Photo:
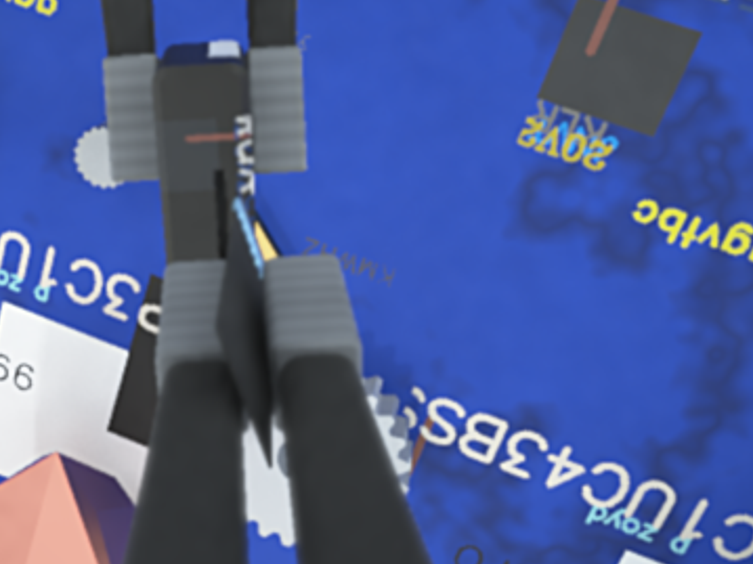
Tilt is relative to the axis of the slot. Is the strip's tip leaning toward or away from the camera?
It's leaning away from the camera.

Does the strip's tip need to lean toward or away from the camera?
It needs to lean toward the camera.

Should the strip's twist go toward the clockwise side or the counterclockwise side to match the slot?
clockwise

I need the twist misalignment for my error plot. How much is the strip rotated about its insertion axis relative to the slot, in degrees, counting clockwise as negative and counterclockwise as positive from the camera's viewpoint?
16.6°

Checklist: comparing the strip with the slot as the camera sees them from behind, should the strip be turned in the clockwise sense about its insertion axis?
Yes

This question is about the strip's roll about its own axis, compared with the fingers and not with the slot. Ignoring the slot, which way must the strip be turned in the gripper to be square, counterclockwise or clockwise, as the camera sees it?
It must be turned clockwise in the gripper.

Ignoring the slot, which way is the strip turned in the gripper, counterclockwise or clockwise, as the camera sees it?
It's turned counterclockwise in the gripper.

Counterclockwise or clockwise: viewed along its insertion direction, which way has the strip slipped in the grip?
It has slipped counterclockwise in the grip.

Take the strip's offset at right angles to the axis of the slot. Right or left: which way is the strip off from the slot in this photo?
It's off to the right.

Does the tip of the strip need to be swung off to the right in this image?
No.

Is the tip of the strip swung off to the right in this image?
Yes.

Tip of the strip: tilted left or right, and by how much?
Right by 2.9°

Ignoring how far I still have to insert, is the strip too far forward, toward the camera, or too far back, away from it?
It's too far back.

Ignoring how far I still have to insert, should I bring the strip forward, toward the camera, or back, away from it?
I should bring it forward.
